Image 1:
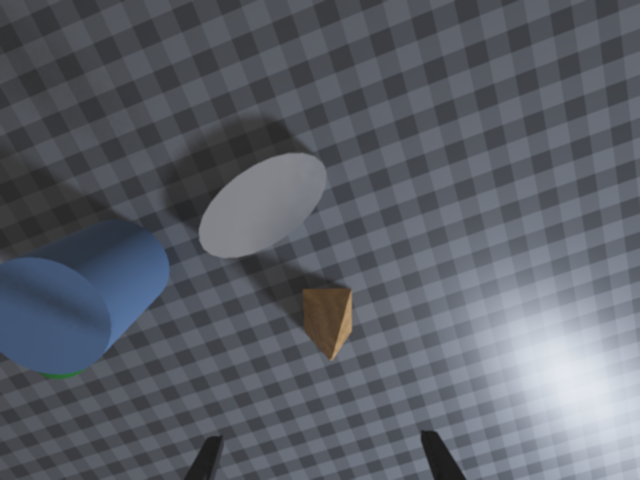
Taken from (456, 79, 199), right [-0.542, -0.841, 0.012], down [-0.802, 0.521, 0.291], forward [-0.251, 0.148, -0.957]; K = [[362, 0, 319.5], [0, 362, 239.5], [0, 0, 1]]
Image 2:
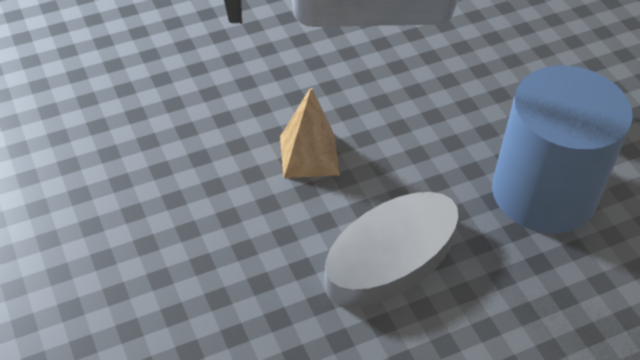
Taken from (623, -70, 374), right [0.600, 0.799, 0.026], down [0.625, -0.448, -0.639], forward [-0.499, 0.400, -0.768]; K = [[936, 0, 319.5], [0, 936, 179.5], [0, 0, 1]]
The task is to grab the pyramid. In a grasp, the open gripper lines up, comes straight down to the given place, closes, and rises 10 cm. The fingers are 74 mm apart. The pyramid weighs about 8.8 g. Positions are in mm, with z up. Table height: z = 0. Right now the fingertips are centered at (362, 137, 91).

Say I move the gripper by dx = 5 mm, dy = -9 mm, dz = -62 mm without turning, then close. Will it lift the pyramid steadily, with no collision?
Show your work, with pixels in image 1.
Open fingertips: (260, 329) and (398, 326)
Their height above the table: 28 mm
Way in: clear.
The fingers overlap it by 15 mm from their tips.
Width at the pads: 12 mm
Once gripped, the pads press on it about 15° from head-on.
Weight: about 8.8 g
Center of mass: (328, 321), 4 mm horizontally from the middle of where it's gripped
The pads can hold that.
Answer: Yes.
